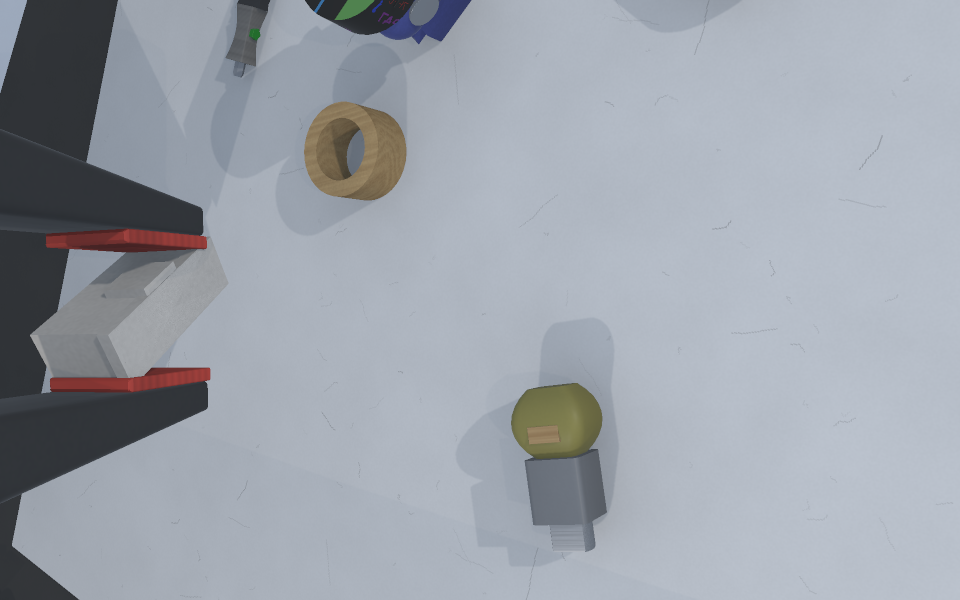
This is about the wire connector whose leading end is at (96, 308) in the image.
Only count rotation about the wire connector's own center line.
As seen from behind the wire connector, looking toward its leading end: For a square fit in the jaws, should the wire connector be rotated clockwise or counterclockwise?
Clockwise
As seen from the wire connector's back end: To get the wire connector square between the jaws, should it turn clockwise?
Yes
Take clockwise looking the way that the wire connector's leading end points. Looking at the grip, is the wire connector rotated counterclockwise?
Yes
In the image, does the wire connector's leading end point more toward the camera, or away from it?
Away
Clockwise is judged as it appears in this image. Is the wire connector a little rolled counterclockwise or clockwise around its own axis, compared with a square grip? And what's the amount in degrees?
Counterclockwise, 32°
